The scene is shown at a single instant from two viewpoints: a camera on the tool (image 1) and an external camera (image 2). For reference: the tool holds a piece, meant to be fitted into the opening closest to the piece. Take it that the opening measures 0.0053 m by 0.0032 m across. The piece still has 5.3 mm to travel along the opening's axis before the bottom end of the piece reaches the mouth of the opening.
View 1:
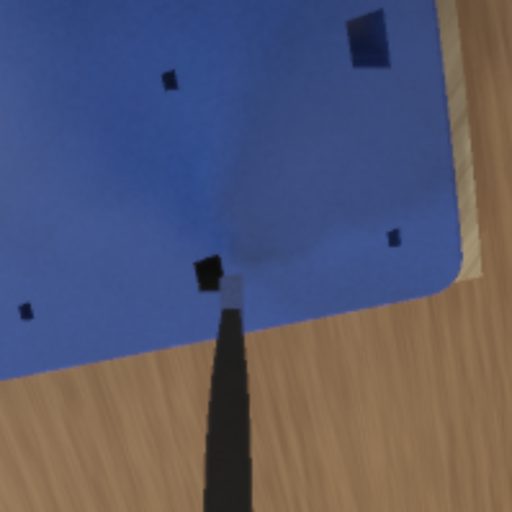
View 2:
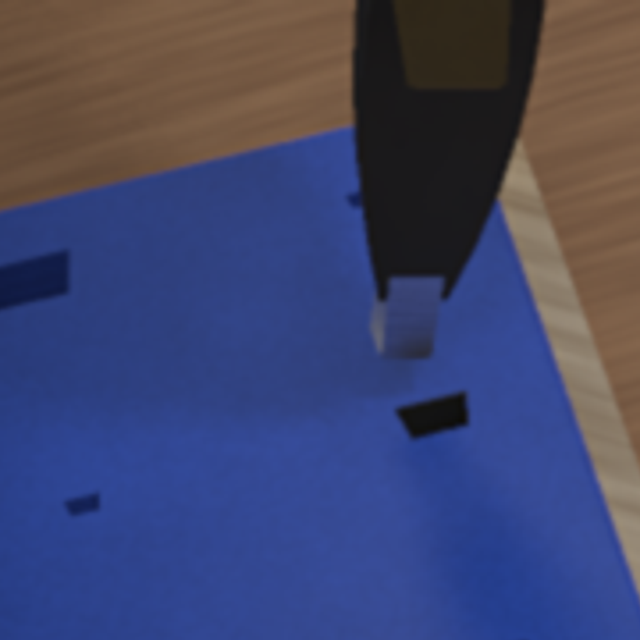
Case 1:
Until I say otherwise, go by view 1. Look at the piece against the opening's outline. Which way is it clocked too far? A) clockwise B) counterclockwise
A
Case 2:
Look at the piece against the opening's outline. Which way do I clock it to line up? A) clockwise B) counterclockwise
B
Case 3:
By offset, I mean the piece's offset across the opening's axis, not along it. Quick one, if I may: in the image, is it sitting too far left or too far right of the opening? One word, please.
right
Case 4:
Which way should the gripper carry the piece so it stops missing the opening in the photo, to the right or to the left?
It should carry it to the left.
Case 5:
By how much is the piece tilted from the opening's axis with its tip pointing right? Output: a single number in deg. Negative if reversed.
+8
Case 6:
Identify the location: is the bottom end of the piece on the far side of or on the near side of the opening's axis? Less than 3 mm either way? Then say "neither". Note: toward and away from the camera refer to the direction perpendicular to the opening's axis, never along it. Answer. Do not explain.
neither
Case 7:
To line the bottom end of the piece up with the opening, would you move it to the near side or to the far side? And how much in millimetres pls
1 mm to the far side
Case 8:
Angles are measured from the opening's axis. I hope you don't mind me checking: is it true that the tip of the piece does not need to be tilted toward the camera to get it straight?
Yes
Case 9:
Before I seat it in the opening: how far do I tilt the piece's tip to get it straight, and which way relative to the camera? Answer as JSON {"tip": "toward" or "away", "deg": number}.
{"tip": "away", "deg": 11}
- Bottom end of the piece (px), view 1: [232, 286]
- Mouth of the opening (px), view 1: [210, 275]
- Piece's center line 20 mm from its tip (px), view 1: [231, 410]
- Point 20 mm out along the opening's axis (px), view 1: [227, 364]
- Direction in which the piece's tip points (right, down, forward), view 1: [0.10, -0.70, 0.71]
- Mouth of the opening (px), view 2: [435, 415]
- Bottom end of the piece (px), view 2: [403, 346]
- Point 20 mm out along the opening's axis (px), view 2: [395, 218]
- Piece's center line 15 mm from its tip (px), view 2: [421, 211]
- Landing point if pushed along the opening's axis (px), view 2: [414, 396]
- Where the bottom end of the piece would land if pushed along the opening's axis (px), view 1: [227, 264]
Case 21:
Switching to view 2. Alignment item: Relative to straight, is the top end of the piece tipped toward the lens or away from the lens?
The top end is tipped 8° toward the lens.
